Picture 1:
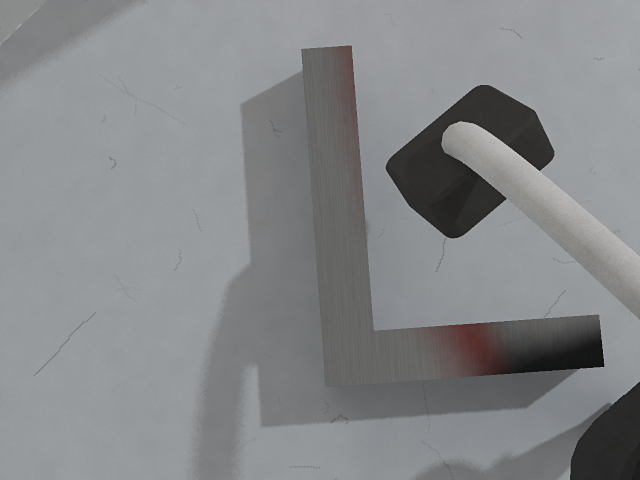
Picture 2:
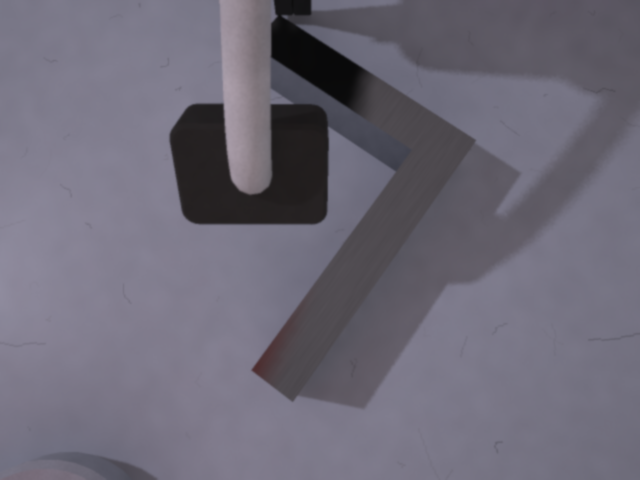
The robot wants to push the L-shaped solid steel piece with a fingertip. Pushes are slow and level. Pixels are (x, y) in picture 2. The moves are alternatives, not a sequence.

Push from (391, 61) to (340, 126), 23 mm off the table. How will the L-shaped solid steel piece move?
It slides, and turns counterclockwise by about 15° (seen from above).

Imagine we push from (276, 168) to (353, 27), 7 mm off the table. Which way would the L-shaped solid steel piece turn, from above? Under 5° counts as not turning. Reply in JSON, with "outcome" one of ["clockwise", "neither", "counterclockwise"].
{"outcome": "clockwise"}

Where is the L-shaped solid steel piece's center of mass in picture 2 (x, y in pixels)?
(356, 190)
